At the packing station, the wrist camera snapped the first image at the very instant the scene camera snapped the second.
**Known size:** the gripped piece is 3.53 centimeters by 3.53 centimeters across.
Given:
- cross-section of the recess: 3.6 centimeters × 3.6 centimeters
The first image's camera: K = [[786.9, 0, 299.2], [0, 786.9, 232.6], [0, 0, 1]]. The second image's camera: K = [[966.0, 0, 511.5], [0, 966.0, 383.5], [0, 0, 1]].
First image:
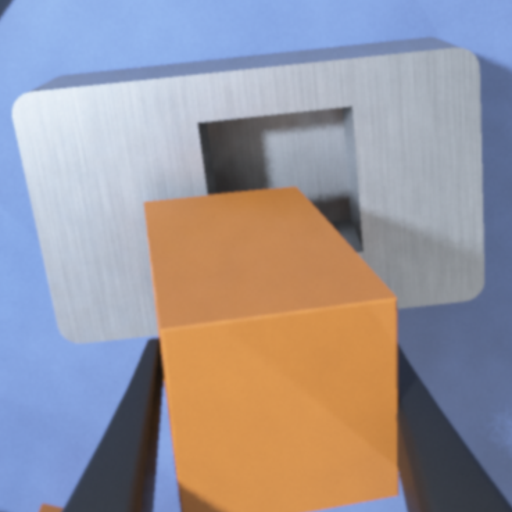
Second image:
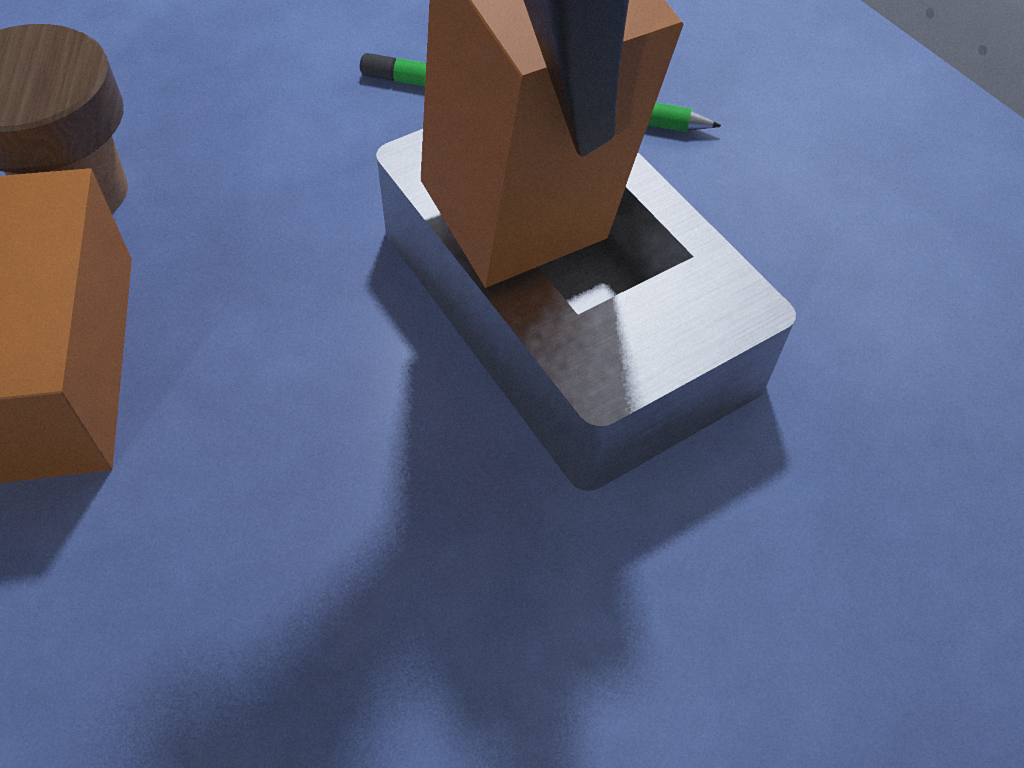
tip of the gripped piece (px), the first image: [226, 265]
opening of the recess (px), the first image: [283, 189]
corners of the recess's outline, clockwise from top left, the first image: [197, 122], [352, 106], [363, 251], [217, 267]
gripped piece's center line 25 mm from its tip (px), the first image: [242, 305]
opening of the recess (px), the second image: [595, 239]
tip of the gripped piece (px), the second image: [513, 209]
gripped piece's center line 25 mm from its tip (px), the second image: [526, 145]
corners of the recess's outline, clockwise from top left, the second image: [499, 221], [611, 171], [694, 256], [577, 314]
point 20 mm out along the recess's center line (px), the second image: [603, 181]
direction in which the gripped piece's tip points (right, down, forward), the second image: [-0.12, 0.44, 0.89]
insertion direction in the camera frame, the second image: [-0.03, 0.56, 0.82]
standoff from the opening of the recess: 5 mm
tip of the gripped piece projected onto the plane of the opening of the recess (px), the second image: [512, 224]
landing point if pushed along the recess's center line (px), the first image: [227, 257]
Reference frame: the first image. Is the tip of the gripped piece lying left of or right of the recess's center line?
left
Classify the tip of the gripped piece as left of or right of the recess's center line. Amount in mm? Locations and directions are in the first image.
13 mm left
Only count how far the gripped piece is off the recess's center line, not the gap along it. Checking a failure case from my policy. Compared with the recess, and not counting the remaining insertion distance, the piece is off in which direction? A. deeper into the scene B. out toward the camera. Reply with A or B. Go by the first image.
A
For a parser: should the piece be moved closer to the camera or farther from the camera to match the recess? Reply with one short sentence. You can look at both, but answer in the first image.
It should be moved closer to the camera.
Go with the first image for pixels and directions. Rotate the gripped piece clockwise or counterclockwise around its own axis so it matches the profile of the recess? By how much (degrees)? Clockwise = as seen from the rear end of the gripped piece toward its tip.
3° counterclockwise
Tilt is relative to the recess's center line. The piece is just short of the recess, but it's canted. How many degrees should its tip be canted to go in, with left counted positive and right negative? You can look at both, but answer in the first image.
-10°
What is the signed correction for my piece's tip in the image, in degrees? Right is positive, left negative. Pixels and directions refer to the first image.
10°
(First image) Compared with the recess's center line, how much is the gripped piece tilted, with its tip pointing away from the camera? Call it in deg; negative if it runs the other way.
1
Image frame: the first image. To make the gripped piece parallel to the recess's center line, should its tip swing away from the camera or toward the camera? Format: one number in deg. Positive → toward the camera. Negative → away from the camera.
1
